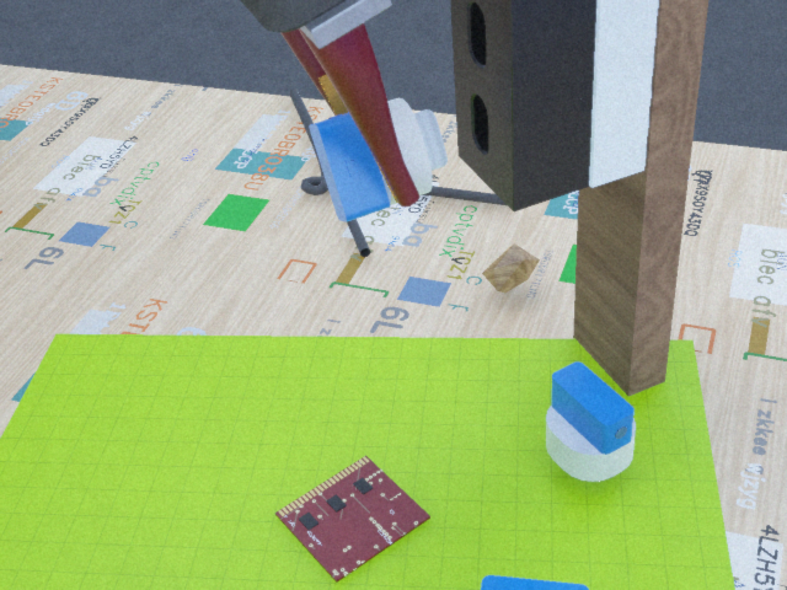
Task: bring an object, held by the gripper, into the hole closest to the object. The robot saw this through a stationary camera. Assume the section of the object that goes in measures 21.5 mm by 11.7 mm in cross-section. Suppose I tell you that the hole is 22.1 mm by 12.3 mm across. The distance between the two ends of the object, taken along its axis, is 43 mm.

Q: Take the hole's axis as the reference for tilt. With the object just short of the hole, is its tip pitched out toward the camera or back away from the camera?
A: Out toward the camera
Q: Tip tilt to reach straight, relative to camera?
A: 3.1° away from the camera.
